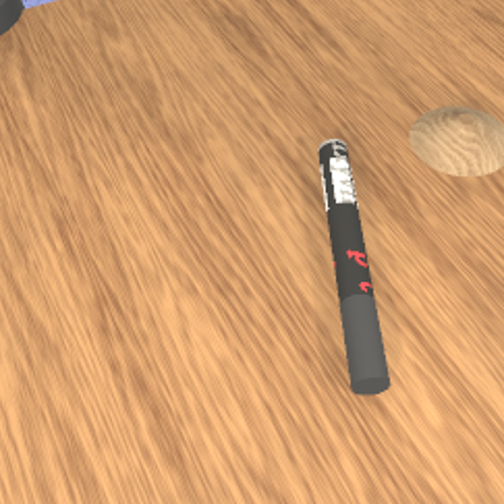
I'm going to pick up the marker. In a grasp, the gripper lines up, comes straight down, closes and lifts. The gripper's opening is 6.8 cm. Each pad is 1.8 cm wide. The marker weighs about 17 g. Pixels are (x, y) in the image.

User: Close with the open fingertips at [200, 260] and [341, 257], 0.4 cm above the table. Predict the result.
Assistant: A finger hits the marker on the way in.
